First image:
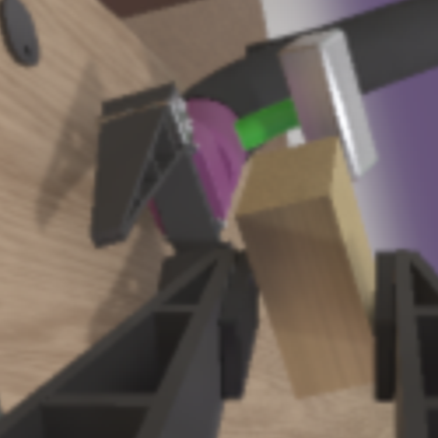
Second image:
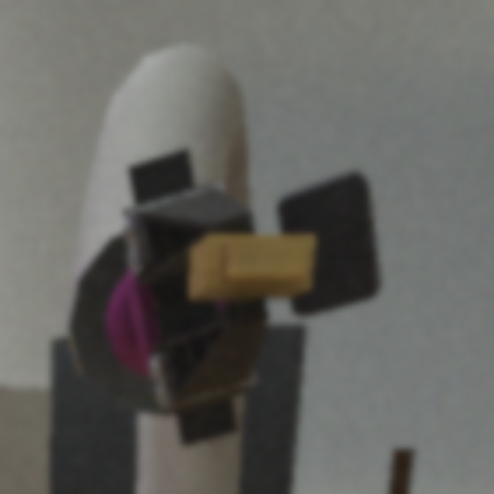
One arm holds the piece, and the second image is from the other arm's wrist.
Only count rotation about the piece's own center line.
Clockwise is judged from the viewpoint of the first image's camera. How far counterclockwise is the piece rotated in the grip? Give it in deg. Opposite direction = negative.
15

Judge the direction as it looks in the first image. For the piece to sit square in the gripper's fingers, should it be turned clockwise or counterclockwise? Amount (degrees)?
Clockwise, 15°
